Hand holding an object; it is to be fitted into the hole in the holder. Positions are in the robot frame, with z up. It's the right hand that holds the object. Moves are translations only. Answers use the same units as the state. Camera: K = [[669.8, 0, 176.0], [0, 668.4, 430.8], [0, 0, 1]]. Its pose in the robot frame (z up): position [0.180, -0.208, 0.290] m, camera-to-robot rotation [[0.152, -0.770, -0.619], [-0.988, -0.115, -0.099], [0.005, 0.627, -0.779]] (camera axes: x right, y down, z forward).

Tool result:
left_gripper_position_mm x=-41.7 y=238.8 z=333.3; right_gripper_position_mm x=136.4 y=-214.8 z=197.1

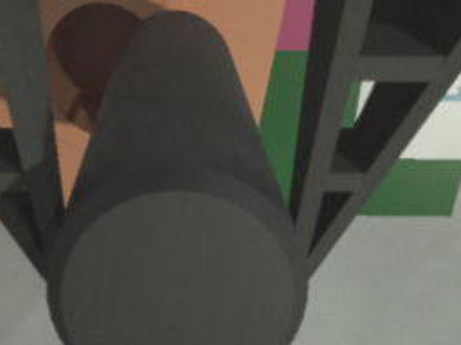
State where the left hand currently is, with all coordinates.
x=-41.7 y=238.8 z=333.3
